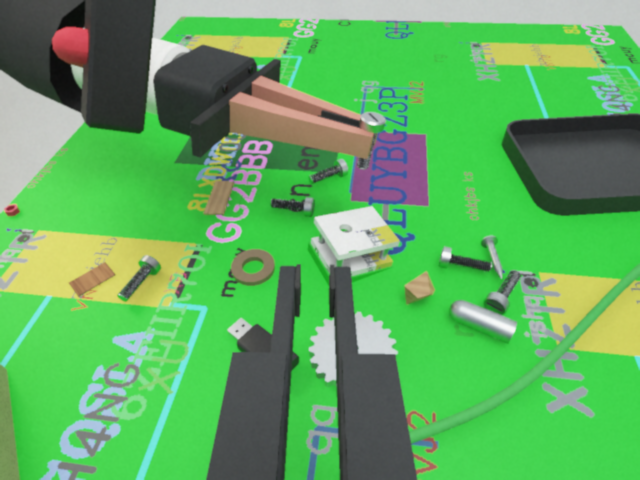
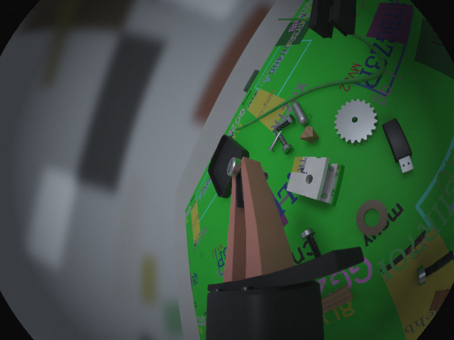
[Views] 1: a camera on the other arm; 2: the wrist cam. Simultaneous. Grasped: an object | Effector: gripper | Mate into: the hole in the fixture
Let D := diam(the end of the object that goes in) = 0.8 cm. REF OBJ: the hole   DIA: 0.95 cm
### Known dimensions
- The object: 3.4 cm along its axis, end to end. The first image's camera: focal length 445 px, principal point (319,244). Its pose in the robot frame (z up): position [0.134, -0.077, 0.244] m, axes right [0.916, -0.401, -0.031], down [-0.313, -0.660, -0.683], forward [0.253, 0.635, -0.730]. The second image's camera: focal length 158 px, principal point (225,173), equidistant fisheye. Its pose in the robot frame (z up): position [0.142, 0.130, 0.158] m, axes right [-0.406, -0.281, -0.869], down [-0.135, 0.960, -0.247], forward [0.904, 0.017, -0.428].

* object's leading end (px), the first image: (362,166)
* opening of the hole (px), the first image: (345,228)
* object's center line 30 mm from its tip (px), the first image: (372,123)
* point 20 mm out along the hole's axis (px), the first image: (350,205)
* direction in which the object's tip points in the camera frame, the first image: [-0.12, 0.73, 0.68]
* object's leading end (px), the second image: (266,177)
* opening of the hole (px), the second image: (309,179)
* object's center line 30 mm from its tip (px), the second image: (234,167)
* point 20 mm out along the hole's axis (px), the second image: (294,173)
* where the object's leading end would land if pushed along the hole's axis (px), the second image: (300,187)
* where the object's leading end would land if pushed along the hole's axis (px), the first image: (351,216)
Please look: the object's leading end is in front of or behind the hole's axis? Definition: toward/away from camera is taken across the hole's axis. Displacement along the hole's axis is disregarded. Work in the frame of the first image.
behind
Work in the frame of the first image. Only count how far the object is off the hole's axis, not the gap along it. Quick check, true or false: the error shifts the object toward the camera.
False
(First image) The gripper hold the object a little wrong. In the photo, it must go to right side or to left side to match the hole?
Left side
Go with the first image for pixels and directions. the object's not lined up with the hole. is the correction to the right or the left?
to the left
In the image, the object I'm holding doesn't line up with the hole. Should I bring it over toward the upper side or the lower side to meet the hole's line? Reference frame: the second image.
upper
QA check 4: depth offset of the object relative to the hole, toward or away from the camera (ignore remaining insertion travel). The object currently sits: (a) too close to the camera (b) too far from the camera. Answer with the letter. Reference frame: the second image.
b
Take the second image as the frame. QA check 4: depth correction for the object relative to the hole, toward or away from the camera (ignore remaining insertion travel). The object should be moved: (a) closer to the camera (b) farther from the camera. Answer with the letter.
a
